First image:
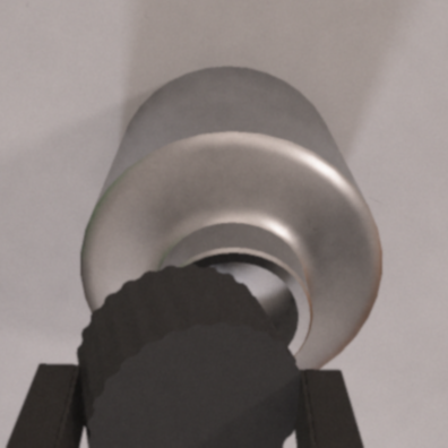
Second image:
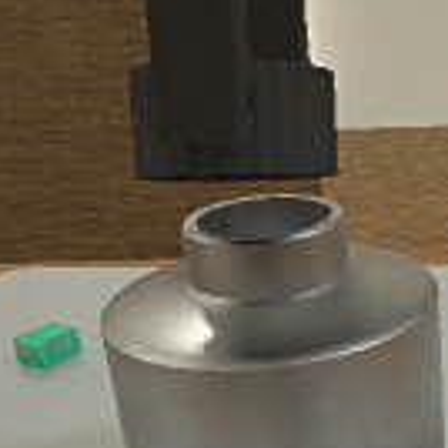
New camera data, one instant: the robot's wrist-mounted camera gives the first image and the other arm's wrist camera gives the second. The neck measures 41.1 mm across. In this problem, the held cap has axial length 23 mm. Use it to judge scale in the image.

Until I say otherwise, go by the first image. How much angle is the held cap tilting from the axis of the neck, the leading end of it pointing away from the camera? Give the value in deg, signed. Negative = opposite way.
1

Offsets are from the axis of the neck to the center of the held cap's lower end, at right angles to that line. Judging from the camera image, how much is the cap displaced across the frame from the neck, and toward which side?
14.1 mm toward the left

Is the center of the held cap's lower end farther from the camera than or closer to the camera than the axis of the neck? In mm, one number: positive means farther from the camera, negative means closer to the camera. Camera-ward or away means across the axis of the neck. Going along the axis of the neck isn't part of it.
-0.6
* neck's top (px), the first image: (232, 319)
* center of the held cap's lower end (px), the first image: (174, 349)
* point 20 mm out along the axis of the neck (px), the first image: (235, 371)
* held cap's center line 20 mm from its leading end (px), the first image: (196, 407)
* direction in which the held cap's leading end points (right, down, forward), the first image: [-0.28, -0.37, 0.89]
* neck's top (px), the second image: (264, 215)
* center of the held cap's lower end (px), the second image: (239, 177)
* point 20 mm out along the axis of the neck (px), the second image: (255, 136)
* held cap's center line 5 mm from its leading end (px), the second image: (238, 156)
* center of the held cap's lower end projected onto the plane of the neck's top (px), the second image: (247, 233)
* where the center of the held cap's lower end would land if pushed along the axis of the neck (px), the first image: (177, 316)

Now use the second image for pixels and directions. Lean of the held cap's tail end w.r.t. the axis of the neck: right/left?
right

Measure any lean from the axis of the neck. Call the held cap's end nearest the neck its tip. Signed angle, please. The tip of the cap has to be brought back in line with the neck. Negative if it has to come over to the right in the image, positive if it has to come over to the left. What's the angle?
-4°
